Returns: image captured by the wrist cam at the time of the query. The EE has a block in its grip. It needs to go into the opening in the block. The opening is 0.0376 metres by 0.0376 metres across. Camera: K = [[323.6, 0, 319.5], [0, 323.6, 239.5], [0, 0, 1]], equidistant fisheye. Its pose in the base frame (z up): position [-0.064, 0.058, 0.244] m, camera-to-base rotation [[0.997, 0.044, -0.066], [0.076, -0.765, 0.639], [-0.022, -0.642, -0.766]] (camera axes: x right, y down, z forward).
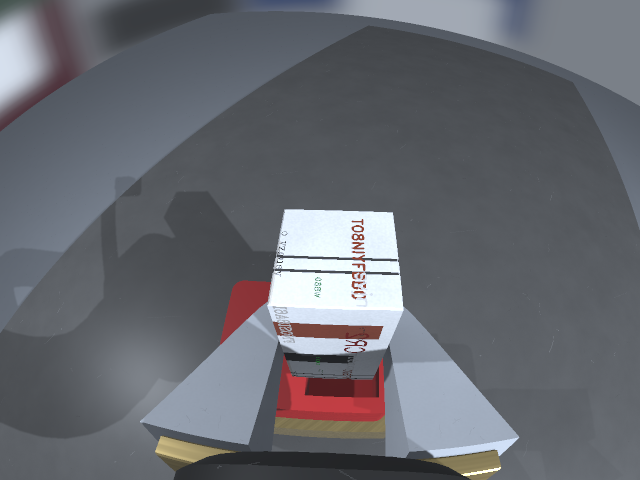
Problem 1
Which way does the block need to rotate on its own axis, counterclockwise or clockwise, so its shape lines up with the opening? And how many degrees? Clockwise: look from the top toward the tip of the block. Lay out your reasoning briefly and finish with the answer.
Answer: Across its tip, its midline runs from (296, 340) to (371, 343)
Matched to the opening, that would run from (296, 340) to (371, 343)
So it's rolled about 0°
=> 0°
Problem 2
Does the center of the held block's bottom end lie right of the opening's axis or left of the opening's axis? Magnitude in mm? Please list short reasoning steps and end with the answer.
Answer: Tip at (333, 342), opening at (343, 362)
Gap along the axis ≈ 27.6 mm
Pushed straight in, it lands at (333, 361)
Its miss has a component of 10.1 px left
Scale that way ≈ 1.91 px/mm
Offset = 10.1 / 1.91 = 5.3 mm
=> left, 5.3 mm
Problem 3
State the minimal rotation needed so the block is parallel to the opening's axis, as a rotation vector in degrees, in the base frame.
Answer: [0, 0, 0]
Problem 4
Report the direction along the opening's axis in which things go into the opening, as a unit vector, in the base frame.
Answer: [0.00, 0.00, -1.00]
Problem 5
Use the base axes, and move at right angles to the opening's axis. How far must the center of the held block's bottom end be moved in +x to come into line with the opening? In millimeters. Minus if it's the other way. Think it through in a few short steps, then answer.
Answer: Move right ≈ 5.3 mm, along [1.00, -0.03, 0.00]
Move away from the camera ≈ -0.1 mm, along [0.03, 1.00, 0.00]
x: 5.3 × 1.0 + -0.1 × 0.03 = 5.3 mm
=> 5.3
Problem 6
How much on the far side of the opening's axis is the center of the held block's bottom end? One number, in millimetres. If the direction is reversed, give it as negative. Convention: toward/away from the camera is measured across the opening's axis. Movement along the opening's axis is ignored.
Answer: 0.1
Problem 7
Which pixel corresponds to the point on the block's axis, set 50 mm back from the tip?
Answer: (336, 283)
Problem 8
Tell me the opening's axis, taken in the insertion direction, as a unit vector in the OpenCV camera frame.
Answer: [0.02, 0.64, 0.77]
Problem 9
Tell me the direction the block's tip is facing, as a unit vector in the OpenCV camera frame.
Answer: [0.02, 0.64, 0.77]
